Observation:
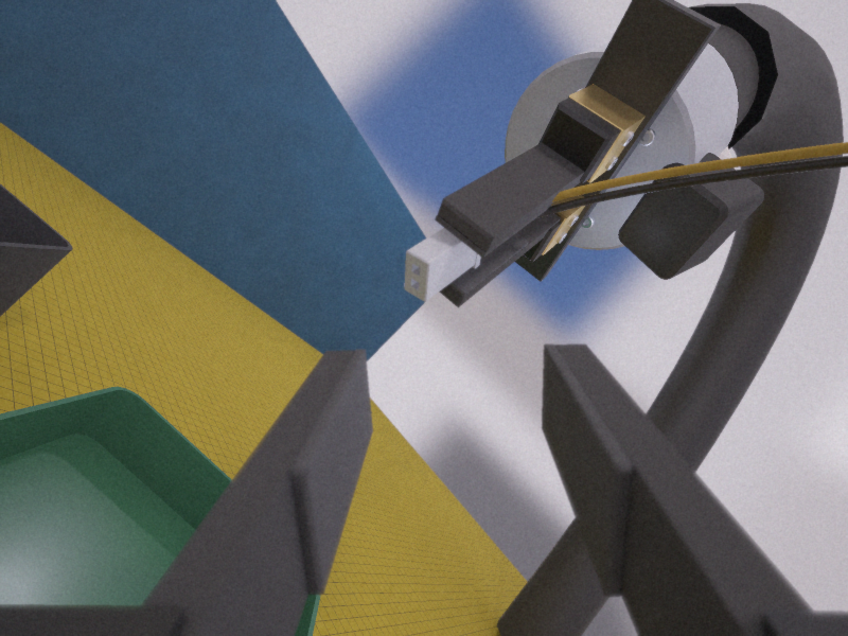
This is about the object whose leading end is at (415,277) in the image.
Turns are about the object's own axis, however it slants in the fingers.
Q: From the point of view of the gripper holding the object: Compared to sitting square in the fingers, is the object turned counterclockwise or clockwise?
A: Clockwise
